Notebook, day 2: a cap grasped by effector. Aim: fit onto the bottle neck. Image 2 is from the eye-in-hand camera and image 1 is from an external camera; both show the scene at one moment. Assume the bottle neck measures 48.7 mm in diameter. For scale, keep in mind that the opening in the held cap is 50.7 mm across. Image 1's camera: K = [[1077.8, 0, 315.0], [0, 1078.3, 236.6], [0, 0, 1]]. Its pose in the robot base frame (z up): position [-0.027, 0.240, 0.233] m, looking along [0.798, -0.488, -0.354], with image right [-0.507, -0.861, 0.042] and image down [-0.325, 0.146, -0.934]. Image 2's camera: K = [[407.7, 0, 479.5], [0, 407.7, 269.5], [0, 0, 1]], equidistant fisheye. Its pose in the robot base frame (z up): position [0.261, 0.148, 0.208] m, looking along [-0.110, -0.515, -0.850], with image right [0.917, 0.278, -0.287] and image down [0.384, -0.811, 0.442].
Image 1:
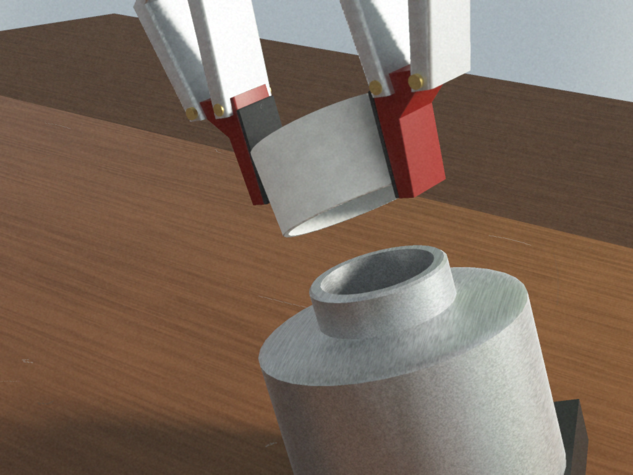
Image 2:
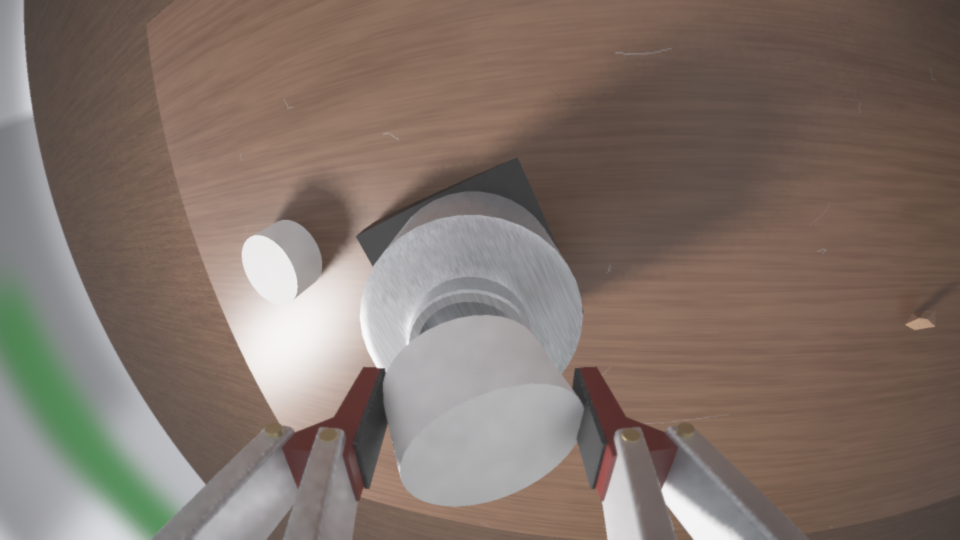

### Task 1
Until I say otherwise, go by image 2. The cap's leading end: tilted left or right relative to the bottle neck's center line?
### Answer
Left
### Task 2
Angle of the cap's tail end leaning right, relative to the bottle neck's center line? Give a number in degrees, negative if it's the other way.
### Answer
19
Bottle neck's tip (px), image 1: [376, 270]
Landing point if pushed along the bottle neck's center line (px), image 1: [377, 272]
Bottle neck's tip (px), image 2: [469, 349]
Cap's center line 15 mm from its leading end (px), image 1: [342, 165]
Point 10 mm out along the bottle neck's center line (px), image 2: [469, 363]
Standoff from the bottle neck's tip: 23.8 mm
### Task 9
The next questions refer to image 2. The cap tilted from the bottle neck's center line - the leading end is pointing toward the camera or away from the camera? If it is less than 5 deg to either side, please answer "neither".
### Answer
Toward
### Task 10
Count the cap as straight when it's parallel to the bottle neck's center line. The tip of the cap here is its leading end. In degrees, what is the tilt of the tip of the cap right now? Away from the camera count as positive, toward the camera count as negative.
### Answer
-9°
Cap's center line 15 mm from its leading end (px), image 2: [480, 416]
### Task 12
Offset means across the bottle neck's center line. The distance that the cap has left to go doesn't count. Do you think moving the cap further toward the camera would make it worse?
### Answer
Yes
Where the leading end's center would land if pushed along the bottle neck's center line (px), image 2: [467, 347]
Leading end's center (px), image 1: [359, 206]
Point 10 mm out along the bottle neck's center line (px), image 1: [369, 243]
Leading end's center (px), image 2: [465, 383]
